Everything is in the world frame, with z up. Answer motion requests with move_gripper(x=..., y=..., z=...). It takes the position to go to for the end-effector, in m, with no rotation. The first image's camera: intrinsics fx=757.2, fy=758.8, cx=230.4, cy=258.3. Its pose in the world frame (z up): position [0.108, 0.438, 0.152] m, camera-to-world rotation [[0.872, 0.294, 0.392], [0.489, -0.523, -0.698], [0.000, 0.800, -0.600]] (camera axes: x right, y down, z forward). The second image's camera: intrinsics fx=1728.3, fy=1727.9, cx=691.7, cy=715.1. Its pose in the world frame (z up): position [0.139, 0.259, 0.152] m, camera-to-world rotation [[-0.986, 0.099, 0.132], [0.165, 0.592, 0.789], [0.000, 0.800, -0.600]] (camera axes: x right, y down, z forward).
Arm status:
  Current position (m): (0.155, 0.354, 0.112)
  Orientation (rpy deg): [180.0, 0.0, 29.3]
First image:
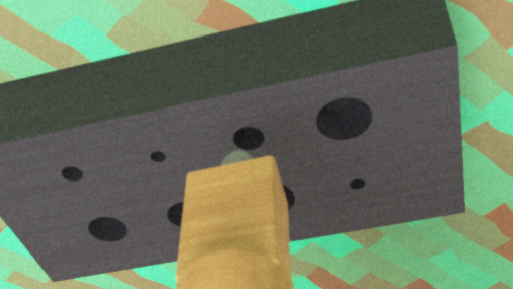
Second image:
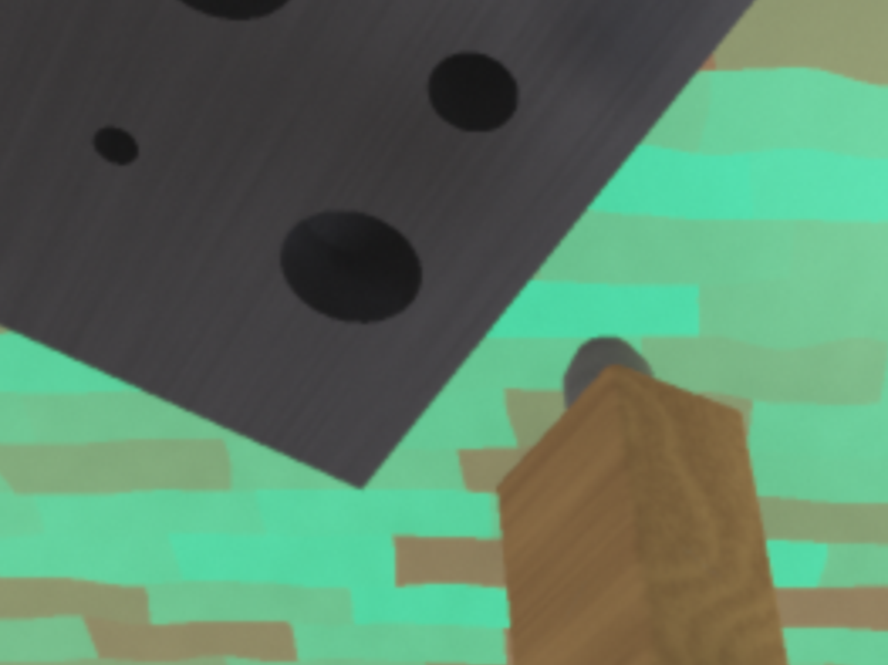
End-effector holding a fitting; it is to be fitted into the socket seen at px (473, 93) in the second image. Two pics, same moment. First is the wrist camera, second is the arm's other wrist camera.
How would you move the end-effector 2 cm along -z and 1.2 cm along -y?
move_gripper(x=0.155, y=0.342, z=0.092)

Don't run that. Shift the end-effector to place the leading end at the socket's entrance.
move_gripper(x=0.164, y=0.343, z=0.092)
